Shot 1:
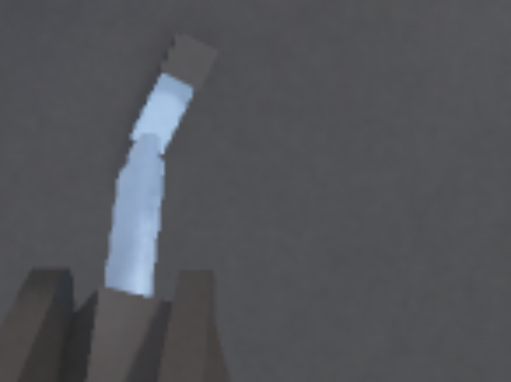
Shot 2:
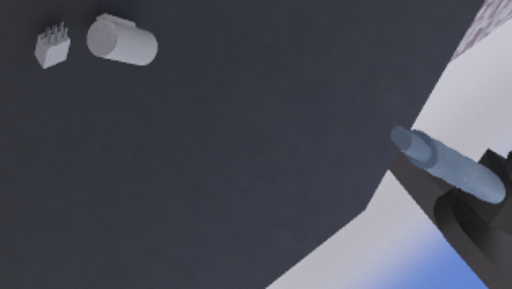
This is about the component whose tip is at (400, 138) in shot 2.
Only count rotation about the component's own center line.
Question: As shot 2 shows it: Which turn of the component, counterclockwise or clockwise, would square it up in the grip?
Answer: clockwise
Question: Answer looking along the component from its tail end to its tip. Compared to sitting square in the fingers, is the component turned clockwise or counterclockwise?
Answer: clockwise
